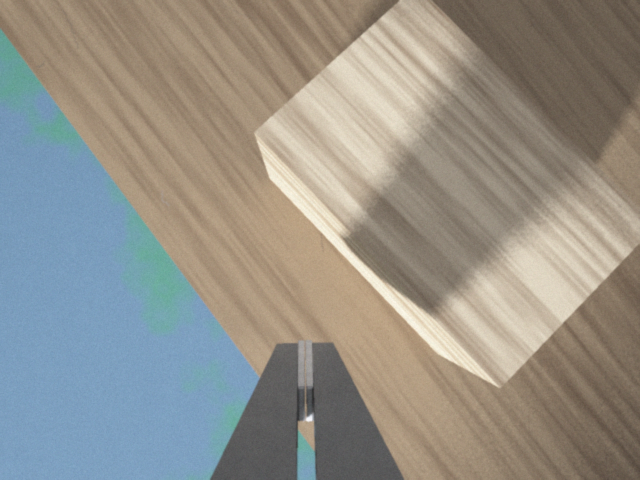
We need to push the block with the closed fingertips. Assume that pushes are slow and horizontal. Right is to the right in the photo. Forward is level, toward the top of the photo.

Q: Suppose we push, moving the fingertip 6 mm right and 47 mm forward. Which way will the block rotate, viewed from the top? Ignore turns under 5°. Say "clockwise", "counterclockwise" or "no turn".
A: clockwise

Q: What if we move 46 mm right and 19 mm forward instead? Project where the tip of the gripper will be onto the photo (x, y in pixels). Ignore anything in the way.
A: (523, 263)

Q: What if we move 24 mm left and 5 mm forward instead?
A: (185, 329)
